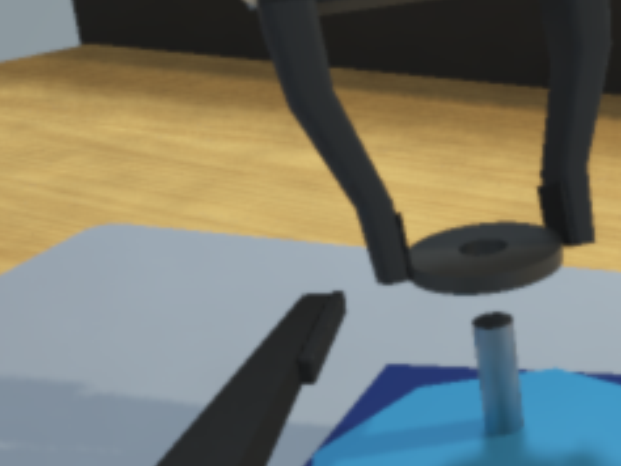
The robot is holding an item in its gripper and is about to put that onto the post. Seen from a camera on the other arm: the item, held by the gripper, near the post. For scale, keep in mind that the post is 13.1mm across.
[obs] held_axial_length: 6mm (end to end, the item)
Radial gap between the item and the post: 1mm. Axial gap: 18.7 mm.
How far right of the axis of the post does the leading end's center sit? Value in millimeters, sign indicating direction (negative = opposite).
-0.3
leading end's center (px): (485, 265)
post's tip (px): (492, 320)
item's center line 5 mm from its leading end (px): (483, 249)
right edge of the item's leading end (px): (563, 256)
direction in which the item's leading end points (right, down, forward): [0.10, 0.91, 0.41]
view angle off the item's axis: 70°
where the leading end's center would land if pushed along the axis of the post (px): (491, 320)
